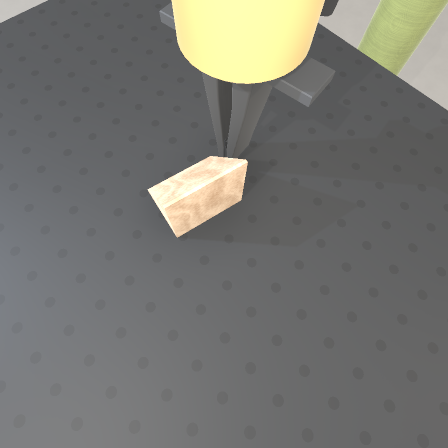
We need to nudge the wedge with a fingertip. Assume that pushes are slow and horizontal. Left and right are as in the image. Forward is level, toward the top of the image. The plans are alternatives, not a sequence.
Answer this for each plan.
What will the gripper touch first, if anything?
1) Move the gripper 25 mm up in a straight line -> Nothing
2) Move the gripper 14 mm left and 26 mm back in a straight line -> The wedge
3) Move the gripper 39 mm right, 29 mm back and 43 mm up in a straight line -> Nothing
